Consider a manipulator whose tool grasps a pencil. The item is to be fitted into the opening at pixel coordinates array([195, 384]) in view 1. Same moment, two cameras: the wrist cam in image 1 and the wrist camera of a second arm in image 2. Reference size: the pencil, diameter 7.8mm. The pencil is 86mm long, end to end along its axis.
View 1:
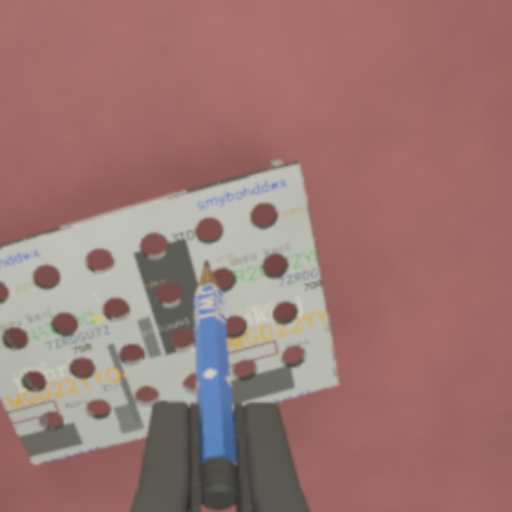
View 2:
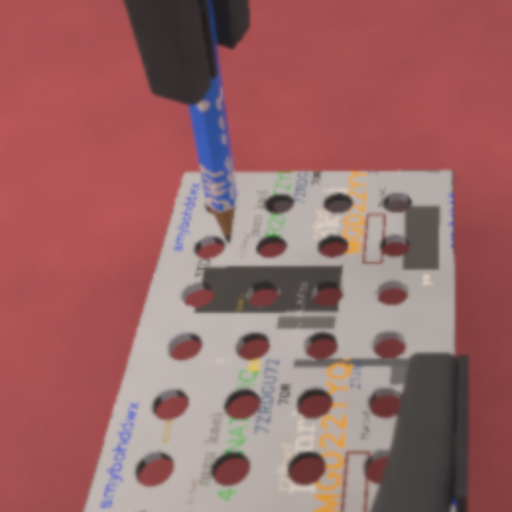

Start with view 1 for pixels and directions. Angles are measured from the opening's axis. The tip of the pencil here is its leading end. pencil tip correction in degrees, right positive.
-7

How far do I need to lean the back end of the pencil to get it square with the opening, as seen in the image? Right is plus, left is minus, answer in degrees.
7°

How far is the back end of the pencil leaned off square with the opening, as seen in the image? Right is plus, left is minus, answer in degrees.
-7°

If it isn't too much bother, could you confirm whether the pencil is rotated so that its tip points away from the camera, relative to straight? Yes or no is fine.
No

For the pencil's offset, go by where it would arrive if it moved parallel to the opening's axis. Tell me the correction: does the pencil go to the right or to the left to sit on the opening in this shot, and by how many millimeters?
To the left, 12.0 millimeters

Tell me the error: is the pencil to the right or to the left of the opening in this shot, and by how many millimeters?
To the right, 12.0 millimeters

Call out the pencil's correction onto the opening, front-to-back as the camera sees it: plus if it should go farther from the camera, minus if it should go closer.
+43.3 mm

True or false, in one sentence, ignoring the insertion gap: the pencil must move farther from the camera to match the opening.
True, it must move farther from the camera.

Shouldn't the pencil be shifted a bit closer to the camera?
No
